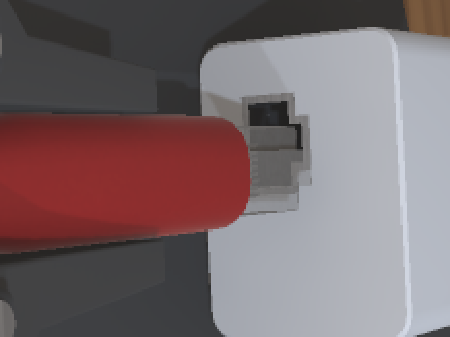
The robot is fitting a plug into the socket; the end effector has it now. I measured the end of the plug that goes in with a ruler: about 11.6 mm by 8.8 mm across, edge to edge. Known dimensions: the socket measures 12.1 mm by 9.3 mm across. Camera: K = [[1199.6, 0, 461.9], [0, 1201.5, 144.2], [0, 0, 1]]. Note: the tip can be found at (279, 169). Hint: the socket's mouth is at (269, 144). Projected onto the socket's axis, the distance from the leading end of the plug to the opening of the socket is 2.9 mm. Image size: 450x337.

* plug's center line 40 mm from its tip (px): (67, 180)
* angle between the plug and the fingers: 11°
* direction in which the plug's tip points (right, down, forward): [0.45, -0.01, 0.89]
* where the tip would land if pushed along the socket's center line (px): (290, 168)
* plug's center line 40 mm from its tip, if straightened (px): (67, 180)
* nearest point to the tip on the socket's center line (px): (257, 144)

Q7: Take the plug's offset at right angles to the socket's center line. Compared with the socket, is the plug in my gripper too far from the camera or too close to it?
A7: It's too close to the camera.

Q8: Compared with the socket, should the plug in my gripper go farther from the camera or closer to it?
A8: It should go farther from the camera.

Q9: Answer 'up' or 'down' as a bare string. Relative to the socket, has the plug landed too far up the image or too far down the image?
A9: down

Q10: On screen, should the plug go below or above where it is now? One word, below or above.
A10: above

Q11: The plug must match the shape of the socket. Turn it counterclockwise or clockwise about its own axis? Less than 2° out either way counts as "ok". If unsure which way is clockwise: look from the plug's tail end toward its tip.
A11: ok
